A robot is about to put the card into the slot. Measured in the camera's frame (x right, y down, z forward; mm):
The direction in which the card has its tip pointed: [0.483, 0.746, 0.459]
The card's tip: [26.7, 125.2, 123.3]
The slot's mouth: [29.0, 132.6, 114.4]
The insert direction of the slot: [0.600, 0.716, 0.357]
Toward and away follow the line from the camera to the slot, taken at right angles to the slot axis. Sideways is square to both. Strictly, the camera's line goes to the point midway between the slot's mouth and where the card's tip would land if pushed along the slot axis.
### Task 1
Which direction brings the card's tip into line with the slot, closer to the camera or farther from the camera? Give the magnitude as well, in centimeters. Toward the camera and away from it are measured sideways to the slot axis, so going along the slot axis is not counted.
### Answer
0.61 cm closer

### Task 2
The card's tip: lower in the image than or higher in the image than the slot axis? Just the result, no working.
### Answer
higher

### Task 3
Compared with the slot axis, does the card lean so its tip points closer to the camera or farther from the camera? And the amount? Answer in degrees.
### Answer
9° farther
